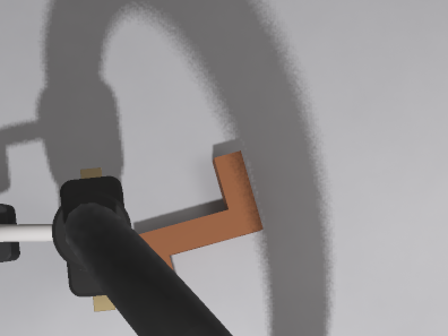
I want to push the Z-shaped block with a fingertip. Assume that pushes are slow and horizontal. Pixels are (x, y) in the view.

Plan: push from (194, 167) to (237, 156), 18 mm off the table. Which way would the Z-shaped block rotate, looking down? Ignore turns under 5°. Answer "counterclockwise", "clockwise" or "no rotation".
clockwise
